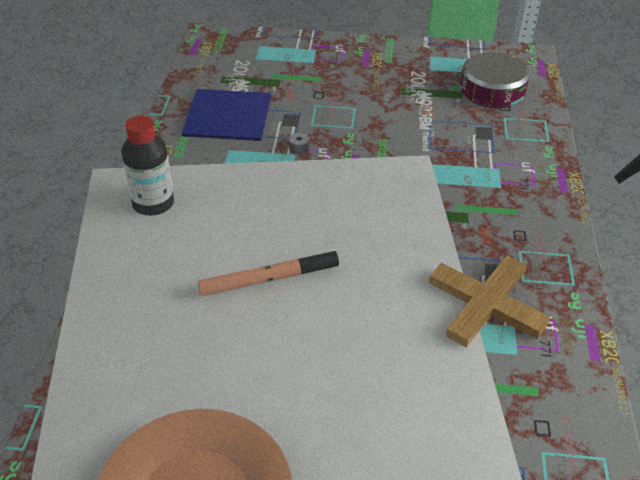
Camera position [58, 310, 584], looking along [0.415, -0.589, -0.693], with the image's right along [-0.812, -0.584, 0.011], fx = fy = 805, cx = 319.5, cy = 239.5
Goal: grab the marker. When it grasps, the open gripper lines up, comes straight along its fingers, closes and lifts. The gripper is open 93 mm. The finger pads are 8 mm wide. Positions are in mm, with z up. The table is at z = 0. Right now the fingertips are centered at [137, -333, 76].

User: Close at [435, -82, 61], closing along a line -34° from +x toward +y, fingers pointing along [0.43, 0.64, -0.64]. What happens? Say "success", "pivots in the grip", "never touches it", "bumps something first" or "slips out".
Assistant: never touches it

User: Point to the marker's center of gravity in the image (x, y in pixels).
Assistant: [269, 273]
